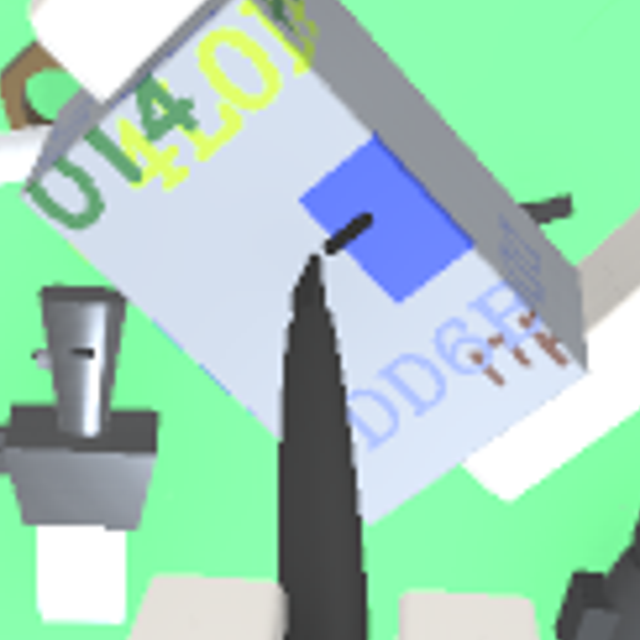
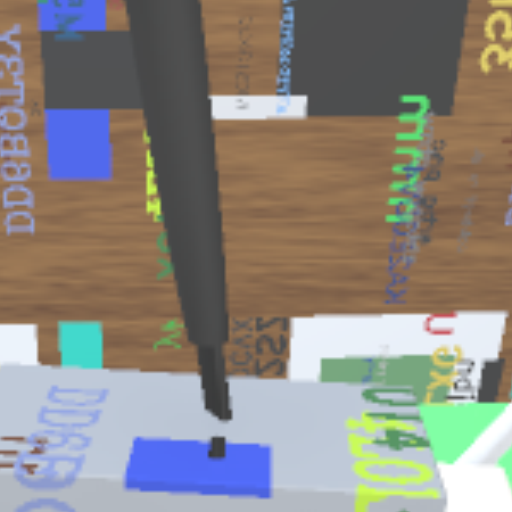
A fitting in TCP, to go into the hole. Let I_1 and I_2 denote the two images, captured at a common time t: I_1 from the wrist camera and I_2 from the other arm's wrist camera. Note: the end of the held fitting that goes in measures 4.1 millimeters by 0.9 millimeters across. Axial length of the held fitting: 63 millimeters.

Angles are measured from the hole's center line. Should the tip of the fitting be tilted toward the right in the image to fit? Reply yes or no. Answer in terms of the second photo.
no
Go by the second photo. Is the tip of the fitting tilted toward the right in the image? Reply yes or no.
yes
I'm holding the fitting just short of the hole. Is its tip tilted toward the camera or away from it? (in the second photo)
Toward the camera.
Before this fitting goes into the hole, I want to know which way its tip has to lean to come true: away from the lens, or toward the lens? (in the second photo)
Away from the lens
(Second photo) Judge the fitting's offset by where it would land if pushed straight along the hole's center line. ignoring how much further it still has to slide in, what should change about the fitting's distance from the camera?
make it closer
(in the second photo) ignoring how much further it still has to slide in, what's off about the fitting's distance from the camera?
it's too far
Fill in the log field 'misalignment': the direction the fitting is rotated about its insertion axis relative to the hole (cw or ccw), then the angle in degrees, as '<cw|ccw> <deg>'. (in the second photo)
ccw 25
